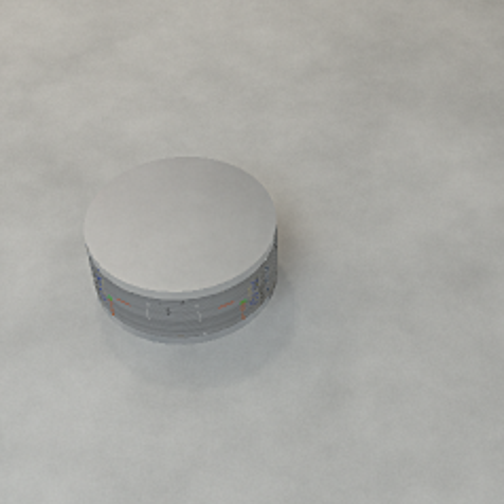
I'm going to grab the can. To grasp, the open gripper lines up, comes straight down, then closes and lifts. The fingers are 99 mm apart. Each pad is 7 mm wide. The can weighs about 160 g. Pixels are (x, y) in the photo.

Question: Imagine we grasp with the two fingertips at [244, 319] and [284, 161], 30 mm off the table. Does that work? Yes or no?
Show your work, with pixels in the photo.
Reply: Way in: clear.
The fingers overlap it by 5 mm from their tips.
They meet a corner or a slope.
That's too steep for friction to hold.
Answer: No
